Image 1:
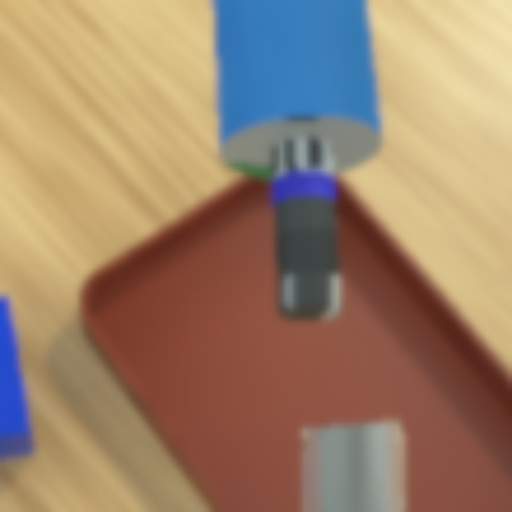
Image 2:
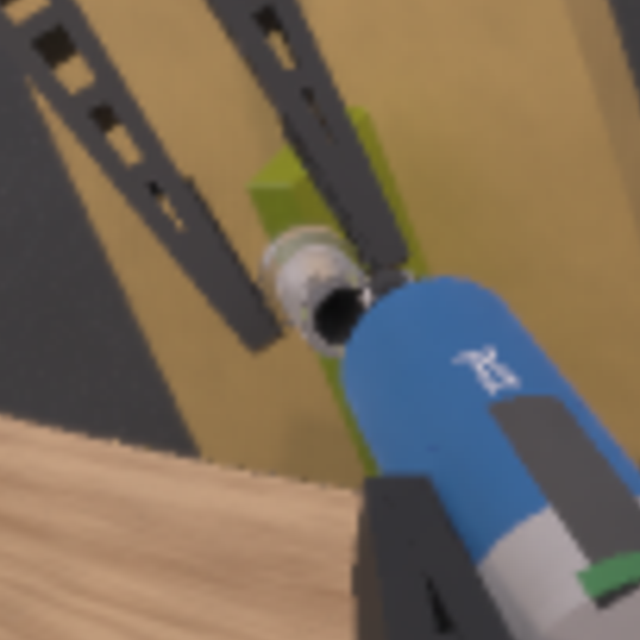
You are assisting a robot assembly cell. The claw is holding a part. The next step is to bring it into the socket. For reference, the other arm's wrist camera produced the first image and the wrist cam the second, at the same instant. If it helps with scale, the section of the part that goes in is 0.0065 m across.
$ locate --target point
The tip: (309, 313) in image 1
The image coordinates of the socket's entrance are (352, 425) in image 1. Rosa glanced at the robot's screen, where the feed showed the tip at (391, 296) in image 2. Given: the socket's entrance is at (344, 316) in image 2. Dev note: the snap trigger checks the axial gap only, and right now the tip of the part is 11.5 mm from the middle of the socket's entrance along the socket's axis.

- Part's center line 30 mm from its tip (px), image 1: (293, 45)
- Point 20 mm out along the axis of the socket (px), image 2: (379, 358)
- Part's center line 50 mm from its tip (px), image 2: (533, 524)
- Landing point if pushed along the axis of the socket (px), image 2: (370, 276)
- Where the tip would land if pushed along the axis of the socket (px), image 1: (314, 428)
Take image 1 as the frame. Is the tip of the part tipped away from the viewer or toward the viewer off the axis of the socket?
Toward
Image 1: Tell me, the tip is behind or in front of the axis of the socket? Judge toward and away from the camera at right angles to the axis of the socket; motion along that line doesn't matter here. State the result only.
In front
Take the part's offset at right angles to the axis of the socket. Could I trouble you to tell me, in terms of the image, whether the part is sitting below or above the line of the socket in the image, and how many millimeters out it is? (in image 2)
Above, 5 mm
